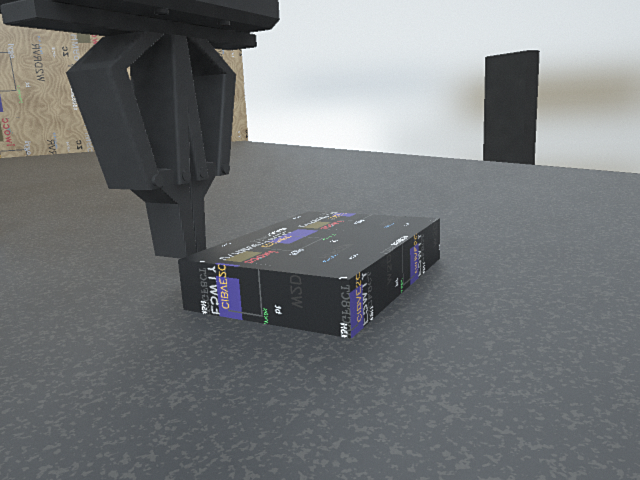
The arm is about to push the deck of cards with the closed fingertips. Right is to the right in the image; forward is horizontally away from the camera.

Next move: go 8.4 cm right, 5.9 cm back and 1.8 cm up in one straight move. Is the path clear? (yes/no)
no
